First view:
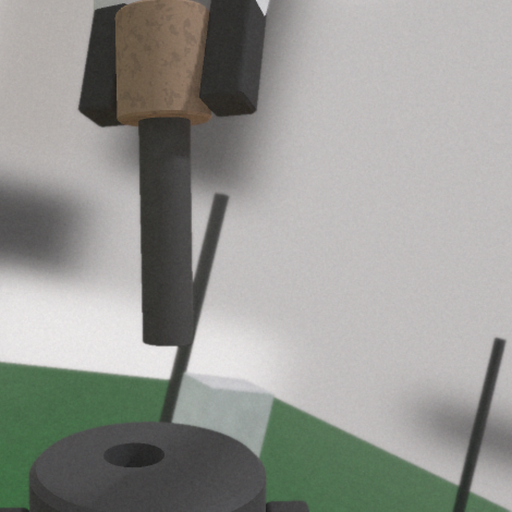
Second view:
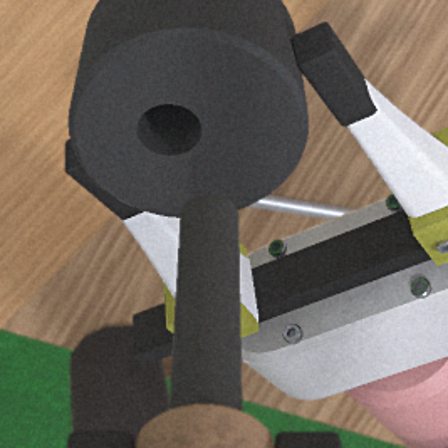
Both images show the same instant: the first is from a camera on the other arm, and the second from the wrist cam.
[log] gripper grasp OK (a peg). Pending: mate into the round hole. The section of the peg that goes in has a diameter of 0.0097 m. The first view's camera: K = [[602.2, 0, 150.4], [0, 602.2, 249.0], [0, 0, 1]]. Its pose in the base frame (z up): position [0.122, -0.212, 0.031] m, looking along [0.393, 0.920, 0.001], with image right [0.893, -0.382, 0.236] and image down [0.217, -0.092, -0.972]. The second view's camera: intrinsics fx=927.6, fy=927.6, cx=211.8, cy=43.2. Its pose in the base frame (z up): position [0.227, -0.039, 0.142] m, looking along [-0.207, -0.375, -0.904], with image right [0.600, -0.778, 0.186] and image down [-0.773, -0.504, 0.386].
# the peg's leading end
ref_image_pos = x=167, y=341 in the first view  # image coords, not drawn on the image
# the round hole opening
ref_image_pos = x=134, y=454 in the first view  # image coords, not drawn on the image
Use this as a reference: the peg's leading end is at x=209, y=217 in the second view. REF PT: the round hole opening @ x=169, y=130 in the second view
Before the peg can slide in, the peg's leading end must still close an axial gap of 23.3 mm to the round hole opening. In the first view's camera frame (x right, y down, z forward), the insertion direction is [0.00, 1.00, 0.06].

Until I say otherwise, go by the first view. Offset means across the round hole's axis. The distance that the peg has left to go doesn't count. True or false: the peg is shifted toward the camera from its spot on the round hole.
True
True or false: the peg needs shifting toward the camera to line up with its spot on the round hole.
False
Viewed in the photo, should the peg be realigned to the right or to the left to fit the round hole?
Left
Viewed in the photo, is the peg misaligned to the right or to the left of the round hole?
Right
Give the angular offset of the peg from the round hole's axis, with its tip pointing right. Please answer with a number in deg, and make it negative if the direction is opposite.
1
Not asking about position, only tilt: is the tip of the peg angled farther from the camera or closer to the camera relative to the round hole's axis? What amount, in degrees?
0°
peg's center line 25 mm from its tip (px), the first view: x=165, y=208
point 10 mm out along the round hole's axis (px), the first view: x=133, y=404
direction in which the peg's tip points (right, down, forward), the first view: [0.02, 1.00, 0.05]
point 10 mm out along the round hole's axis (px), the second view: x=167, y=165
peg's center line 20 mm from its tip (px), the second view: x=207, y=313
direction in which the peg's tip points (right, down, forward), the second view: [0.01, -0.54, 0.84]
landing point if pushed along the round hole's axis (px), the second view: x=209, y=129
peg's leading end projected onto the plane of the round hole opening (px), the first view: x=168, y=461
